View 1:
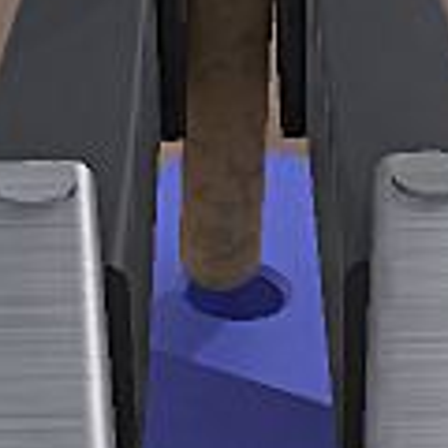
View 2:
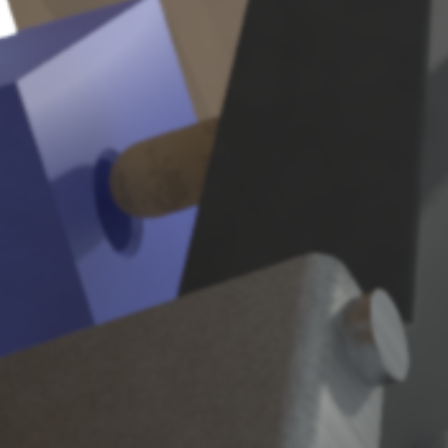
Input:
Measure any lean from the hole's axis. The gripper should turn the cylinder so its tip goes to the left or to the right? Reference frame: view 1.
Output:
So the tip goes to the left.
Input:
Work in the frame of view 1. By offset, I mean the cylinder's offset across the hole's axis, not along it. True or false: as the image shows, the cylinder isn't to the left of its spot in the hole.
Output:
False
